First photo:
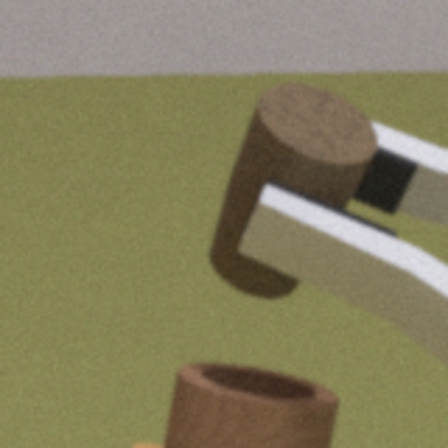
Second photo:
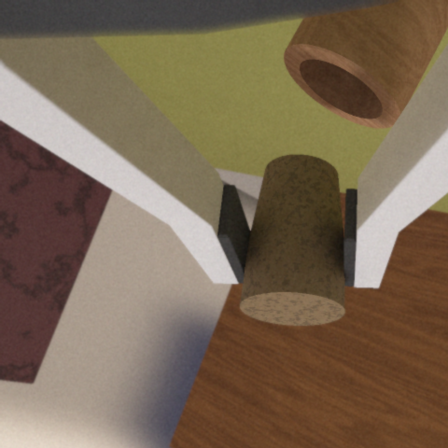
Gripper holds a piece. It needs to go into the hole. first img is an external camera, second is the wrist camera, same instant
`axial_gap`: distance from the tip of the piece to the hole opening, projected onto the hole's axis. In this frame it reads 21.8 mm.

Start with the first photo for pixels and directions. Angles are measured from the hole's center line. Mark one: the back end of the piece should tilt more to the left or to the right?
left
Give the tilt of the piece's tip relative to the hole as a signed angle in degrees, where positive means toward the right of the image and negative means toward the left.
-11.2°
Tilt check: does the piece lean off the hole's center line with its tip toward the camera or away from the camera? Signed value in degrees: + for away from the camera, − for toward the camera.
26.6
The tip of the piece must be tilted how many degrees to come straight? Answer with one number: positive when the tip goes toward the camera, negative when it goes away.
+26.6°
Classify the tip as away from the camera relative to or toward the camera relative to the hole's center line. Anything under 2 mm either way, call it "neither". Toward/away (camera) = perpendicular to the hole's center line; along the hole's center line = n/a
neither
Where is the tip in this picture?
(253, 267)
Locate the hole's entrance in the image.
(258, 383)
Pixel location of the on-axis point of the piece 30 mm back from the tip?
(308, 144)
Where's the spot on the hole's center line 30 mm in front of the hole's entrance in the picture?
(287, 230)
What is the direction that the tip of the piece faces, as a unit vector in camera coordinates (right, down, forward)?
[-0.30, 0.71, 0.63]
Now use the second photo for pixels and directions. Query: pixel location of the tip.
(301, 175)
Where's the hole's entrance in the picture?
(341, 90)
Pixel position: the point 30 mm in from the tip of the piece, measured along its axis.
(294, 289)
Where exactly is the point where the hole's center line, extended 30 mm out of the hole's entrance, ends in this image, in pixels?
(282, 197)
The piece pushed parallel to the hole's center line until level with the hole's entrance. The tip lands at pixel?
(342, 100)
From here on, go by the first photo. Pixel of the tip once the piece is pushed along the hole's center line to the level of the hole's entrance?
(233, 378)
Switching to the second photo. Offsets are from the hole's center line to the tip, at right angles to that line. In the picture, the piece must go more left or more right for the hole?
More left
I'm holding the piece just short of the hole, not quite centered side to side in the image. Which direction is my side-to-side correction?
Leftward.
